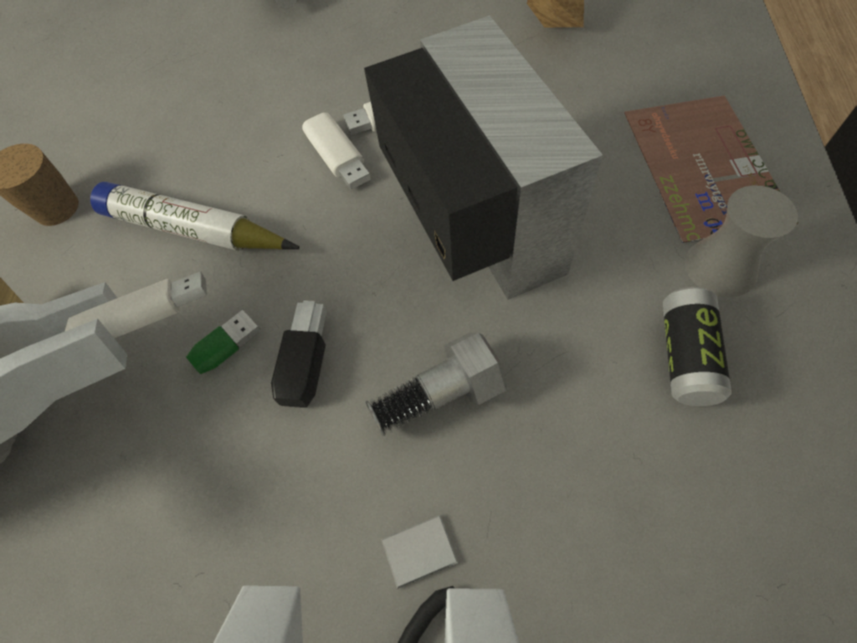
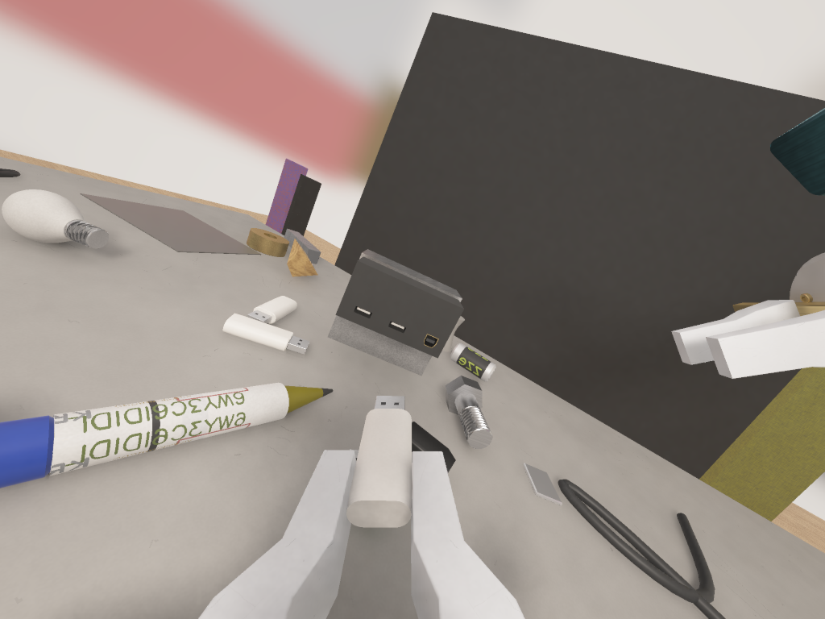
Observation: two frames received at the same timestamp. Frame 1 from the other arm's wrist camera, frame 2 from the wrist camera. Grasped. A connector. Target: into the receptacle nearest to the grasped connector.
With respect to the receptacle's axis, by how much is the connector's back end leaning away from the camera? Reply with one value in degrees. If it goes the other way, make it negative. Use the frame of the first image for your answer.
0
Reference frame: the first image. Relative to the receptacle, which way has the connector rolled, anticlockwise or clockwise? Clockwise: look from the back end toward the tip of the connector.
Anticlockwise
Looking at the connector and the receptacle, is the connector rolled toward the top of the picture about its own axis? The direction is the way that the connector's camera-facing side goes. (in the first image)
Yes
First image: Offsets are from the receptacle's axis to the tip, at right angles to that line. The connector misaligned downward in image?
Yes
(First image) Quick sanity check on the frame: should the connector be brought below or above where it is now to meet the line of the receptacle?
Above
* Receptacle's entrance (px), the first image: (413, 198)
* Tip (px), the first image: (204, 283)
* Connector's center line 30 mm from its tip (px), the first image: (127, 313)
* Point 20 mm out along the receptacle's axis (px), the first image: (368, 216)
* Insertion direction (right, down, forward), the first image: [0.91, -0.38, 0.13]
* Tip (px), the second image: (390, 400)
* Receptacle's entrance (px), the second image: (397, 327)
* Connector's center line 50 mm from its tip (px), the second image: (378, 513)
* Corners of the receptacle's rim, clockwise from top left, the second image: (390, 320), (406, 327), (403, 333), (387, 326)
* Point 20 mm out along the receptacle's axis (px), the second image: (395, 337)
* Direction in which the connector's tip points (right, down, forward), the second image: [-0.01, -0.29, 0.96]
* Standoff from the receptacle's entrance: 89 mm
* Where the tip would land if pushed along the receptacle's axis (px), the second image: (399, 327)
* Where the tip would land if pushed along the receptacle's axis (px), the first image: (415, 201)
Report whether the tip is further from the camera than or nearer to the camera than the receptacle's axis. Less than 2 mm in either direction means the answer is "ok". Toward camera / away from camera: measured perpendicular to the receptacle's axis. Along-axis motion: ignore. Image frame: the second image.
ok
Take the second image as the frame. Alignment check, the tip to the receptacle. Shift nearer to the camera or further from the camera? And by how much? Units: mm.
0 mm
